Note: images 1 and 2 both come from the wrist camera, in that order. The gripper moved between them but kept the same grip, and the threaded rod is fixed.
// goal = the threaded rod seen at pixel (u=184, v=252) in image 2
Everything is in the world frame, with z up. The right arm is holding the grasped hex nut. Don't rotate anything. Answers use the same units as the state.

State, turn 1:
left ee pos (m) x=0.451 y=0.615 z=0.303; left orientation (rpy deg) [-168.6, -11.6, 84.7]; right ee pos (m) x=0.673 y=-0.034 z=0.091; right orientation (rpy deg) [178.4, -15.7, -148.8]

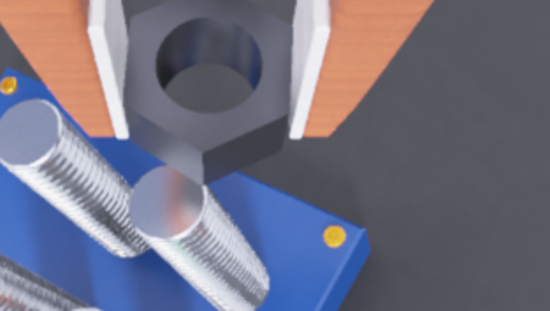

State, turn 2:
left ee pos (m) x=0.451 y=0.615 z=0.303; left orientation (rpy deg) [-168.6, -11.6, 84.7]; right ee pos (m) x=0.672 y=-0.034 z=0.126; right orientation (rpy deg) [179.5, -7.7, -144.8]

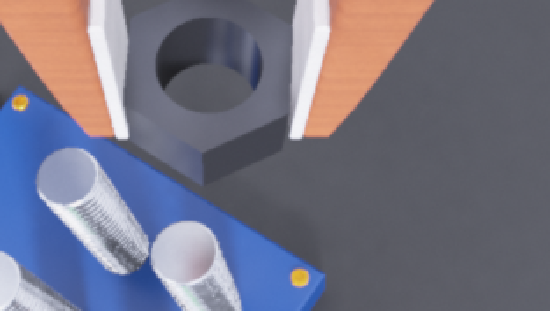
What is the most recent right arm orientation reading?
[179.5, -7.7, -144.8]
